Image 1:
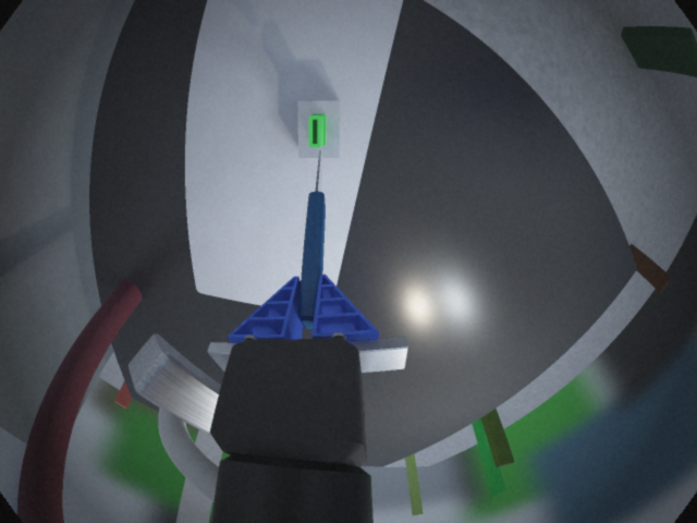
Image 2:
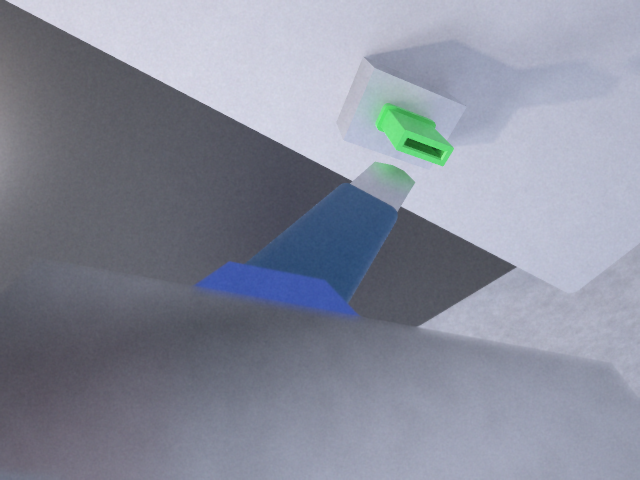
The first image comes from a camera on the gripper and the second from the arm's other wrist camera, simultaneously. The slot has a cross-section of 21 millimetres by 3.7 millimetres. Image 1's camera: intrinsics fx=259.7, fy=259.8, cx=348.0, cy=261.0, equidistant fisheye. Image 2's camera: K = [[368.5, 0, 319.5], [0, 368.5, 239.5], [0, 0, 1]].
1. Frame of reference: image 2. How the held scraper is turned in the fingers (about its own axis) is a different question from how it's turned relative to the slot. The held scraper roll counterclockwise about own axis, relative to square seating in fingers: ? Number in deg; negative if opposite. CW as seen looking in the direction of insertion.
-5

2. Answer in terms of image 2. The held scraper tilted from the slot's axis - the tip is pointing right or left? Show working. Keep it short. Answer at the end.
Tip at (398, 168)
50 mm back along its center line: (366, 206)
If it were straight, that would be at (438, 235)
The difference has a component of 70.7 px left
At about 3.0 px/mm, that's 70.7 / 3.0 = 23.6 mm
Its rear end leans asin(23.6 / 50) = 28° that way, so its tip points right
Final answer: right

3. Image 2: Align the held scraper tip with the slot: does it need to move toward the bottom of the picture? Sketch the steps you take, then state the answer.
Tip at (398, 168), slot at (425, 148)
Gap along the axis ≈ 18.2 mm
Pushed straight in, it lands at (387, 151)
Its miss has a component of 1.6 px toward the bottom of the picture
Scale that way ≈ 2.0 px/mm
Offset = 1.6 / 2.0 = 0.8 mm
Final answer: no

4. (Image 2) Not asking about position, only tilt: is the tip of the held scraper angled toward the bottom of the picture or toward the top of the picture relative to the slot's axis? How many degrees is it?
10° down
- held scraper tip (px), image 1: (321, 153)
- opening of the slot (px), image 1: (314, 131)
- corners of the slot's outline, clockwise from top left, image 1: (312, 119), (317, 119), (317, 143), (312, 143)
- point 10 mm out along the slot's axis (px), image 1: (313, 132)
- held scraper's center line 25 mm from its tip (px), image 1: (319, 174)
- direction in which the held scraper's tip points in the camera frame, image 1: [-0.01, -0.88, 0.47]
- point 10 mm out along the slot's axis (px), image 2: (432, 157)
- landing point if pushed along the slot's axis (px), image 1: (323, 150)

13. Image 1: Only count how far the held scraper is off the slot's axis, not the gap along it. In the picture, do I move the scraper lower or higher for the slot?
Move it higher in the picture.

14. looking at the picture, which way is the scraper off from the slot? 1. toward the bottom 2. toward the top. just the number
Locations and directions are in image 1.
1
